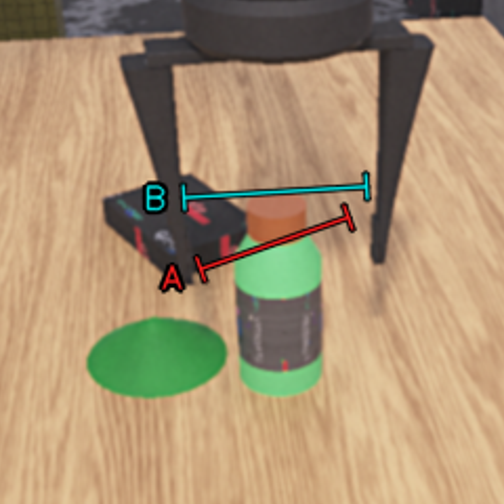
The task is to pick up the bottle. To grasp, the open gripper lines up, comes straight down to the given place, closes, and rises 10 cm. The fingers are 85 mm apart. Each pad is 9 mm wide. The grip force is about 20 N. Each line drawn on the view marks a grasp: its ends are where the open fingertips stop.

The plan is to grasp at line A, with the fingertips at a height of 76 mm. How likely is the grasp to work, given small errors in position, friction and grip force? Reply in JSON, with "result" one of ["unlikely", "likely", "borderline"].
{"result": "likely"}
